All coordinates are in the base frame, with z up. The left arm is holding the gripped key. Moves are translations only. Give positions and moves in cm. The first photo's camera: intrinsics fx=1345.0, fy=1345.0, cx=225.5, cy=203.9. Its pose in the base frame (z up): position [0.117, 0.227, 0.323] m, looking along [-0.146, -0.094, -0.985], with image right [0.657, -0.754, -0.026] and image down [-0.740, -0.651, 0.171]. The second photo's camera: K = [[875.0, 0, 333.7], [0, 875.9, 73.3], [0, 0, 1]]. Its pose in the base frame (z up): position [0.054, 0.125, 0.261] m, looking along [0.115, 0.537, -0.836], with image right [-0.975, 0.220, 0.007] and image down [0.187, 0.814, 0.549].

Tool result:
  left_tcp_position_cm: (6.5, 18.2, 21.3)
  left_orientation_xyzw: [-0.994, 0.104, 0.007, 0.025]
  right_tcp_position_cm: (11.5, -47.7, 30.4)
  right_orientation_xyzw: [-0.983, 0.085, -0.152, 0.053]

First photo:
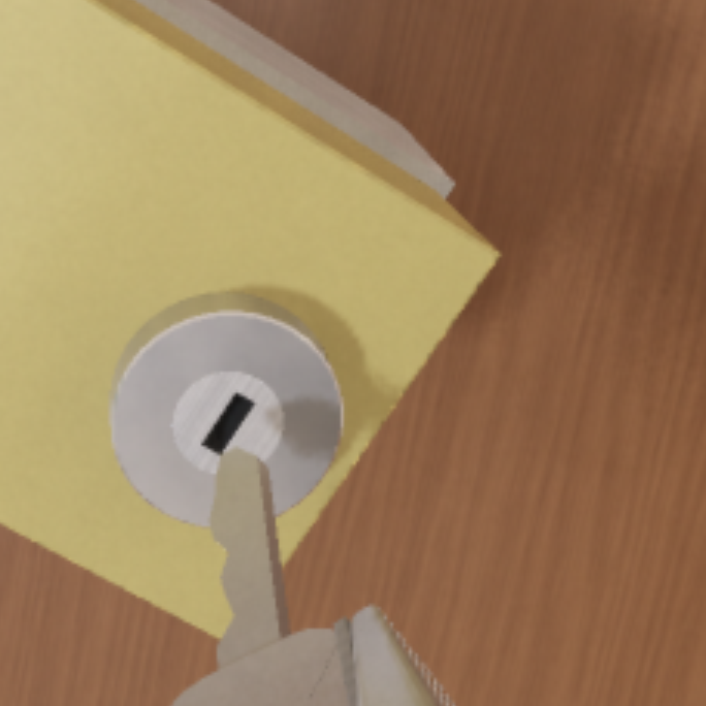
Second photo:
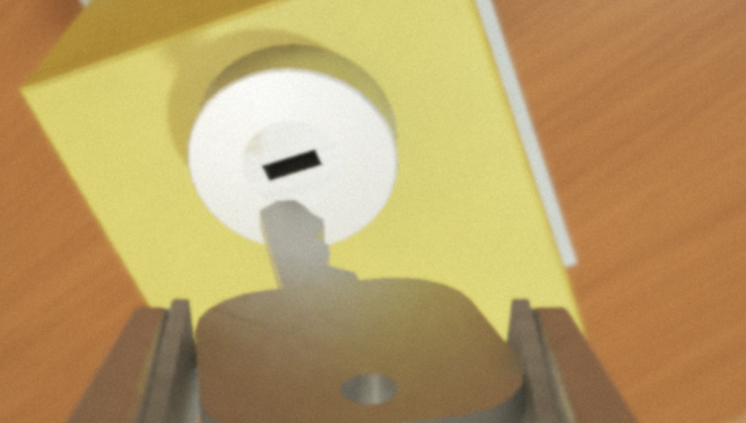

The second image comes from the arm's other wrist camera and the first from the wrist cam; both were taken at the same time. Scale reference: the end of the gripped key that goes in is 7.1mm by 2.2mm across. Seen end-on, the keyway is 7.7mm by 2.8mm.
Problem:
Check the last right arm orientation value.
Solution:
[-0.983, 0.085, -0.152, 0.053]
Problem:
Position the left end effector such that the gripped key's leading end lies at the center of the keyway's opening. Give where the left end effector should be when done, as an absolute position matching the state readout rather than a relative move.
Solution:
(6.5, 18.3, 20.4)
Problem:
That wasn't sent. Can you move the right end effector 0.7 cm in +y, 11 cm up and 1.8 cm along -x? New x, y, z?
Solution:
(9.7, -47.0, 41.4)
